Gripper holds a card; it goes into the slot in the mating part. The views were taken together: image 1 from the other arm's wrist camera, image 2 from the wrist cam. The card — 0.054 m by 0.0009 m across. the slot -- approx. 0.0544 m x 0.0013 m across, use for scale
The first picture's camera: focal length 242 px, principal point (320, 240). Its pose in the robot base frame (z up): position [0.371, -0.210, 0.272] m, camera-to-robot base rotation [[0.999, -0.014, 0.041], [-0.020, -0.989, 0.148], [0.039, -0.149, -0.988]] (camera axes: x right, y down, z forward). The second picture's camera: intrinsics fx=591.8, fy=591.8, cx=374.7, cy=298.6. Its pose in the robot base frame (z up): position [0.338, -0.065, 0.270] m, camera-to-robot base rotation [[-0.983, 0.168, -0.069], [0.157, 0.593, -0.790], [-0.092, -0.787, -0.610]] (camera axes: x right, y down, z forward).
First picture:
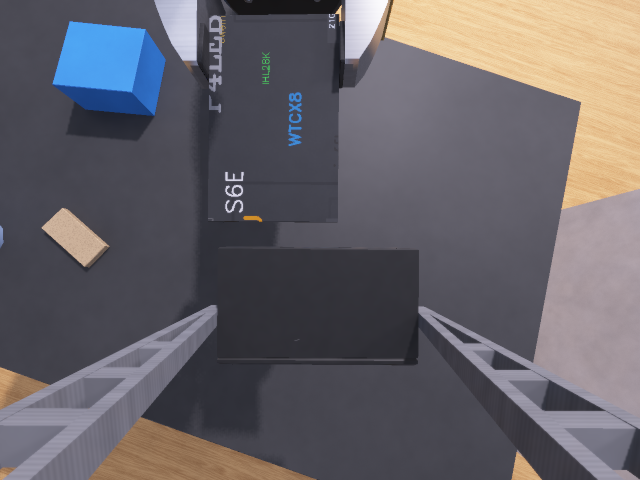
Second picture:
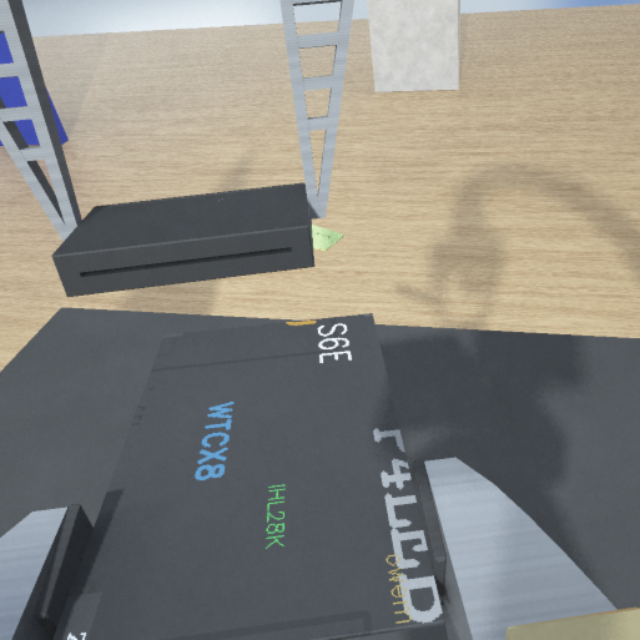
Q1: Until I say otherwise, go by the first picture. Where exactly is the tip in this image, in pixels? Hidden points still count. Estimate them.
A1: (272, 222)
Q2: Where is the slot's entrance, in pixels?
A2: (318, 247)
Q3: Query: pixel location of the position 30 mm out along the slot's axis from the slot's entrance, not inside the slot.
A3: (319, 161)
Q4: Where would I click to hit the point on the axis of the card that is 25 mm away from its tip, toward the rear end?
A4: (273, 161)
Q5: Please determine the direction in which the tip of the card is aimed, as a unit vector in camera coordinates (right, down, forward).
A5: [-0.01, 1.00, 0.00]
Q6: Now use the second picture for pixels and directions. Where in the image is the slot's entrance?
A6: (187, 262)
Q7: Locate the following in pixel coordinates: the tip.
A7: (270, 324)
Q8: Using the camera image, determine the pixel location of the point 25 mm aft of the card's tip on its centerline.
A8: (266, 382)
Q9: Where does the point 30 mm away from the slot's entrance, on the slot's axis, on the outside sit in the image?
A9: (165, 320)
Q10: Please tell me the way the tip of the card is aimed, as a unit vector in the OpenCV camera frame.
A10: [-0.12, -0.47, 0.87]
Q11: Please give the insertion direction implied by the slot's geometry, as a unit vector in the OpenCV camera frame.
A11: [-0.12, -0.47, 0.87]
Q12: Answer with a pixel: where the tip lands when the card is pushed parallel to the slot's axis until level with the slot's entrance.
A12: (271, 306)
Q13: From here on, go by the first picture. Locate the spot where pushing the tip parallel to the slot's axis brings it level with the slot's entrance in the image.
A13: (272, 245)
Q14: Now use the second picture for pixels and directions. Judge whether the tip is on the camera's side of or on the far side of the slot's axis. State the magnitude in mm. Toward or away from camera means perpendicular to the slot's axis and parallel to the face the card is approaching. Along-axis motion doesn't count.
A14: 8.1 mm to the far side
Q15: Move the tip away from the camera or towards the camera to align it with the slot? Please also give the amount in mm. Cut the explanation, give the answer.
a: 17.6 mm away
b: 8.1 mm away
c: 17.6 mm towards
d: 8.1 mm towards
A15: d
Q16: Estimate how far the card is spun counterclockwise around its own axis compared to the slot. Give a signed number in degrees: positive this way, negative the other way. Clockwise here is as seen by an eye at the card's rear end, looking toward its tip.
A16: -2
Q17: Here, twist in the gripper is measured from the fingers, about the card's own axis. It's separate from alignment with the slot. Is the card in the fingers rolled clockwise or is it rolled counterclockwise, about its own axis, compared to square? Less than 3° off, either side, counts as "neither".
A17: neither
